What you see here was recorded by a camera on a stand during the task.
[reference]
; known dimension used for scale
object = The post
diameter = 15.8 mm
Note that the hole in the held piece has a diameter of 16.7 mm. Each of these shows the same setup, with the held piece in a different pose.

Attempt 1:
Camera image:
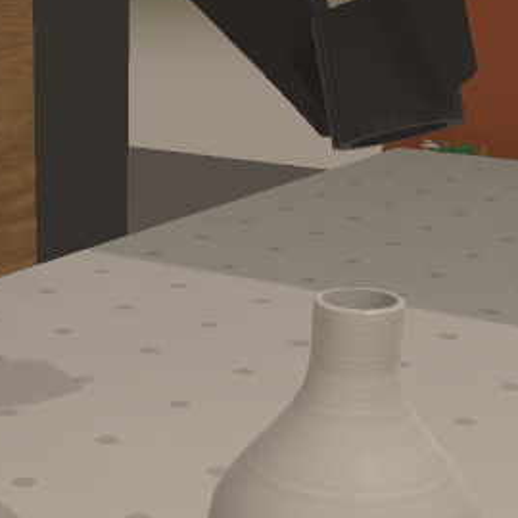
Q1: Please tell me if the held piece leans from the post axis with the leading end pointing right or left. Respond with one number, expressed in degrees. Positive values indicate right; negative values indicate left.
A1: 14
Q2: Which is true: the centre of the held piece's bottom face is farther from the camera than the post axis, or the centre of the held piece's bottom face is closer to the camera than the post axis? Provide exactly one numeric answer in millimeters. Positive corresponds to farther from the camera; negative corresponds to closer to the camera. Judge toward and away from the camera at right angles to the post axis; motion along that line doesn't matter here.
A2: 4.7

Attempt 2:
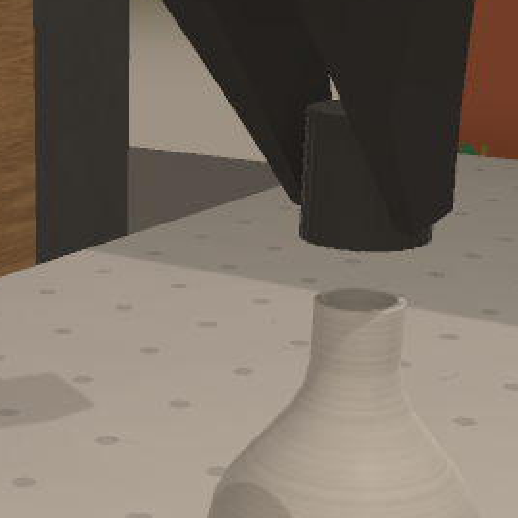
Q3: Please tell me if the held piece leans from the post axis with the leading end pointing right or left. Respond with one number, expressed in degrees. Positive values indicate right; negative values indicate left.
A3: 0
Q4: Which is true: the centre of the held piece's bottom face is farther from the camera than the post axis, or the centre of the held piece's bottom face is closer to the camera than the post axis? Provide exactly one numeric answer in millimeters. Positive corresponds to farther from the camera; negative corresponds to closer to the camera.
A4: 0.0

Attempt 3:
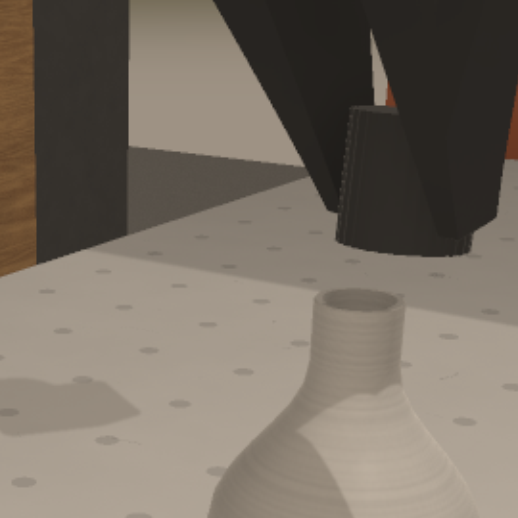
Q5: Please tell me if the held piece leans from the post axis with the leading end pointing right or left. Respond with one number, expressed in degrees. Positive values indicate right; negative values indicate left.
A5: -2
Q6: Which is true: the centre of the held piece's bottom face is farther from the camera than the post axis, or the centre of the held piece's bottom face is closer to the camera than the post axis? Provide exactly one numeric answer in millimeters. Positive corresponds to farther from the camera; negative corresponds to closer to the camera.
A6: -4.8

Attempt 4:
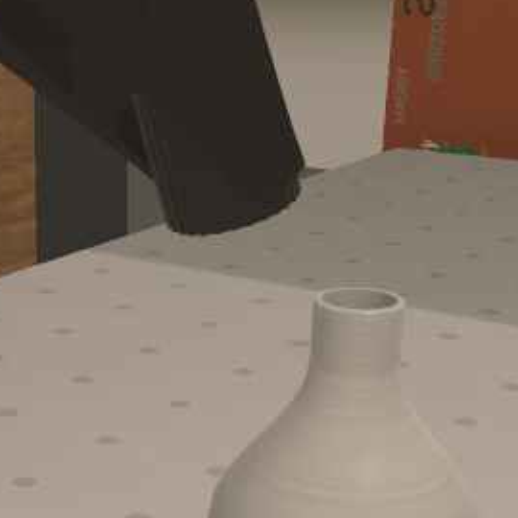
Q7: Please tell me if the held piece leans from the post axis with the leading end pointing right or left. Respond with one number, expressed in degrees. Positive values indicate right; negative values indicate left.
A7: 15
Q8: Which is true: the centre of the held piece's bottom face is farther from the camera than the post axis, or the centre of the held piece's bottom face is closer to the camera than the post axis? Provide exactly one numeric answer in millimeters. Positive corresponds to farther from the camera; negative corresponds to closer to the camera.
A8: -16.3

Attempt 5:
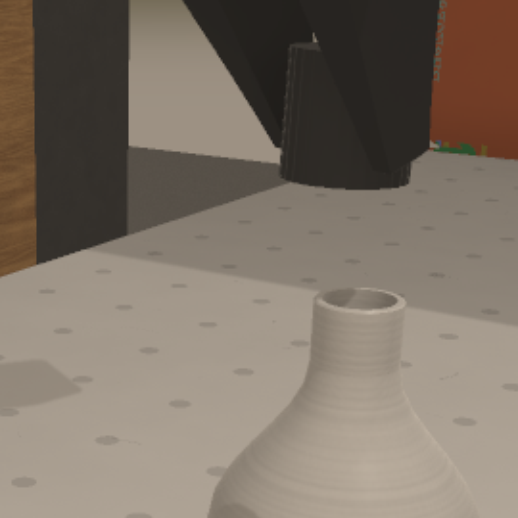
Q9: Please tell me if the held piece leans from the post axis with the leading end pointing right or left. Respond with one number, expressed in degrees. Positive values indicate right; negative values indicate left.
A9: -2
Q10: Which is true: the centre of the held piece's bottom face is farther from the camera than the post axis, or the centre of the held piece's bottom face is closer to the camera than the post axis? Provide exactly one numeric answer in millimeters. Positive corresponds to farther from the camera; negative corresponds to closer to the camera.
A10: 4.2

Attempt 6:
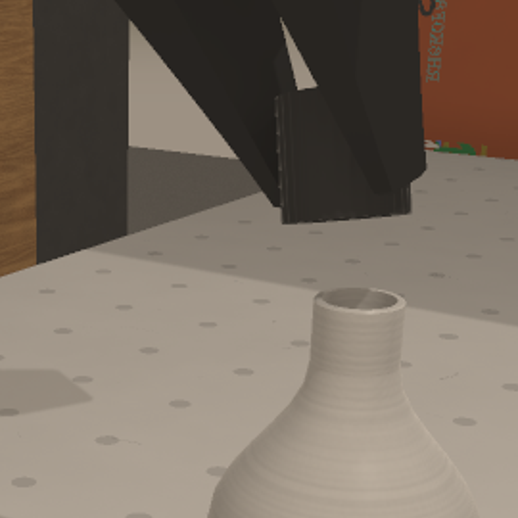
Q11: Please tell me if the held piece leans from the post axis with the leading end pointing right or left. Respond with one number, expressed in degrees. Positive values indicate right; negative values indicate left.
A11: 7
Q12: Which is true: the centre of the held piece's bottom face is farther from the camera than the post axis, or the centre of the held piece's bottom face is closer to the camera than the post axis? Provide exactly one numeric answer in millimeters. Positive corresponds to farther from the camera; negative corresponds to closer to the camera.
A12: 3.6

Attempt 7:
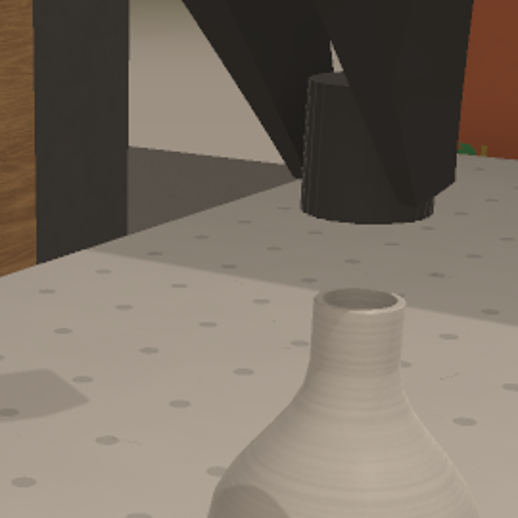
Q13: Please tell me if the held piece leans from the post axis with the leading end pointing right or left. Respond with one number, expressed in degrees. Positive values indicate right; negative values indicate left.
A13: 0
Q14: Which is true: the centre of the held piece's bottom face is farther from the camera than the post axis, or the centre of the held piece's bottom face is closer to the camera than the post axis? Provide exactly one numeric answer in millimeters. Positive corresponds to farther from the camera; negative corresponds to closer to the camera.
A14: -0.1

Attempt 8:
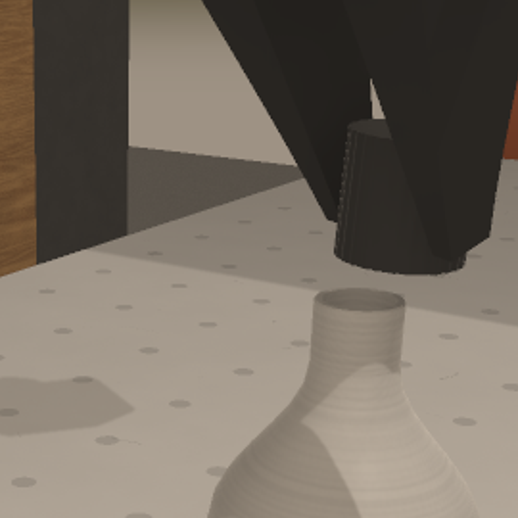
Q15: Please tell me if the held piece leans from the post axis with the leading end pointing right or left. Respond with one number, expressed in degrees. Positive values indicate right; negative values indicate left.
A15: -3
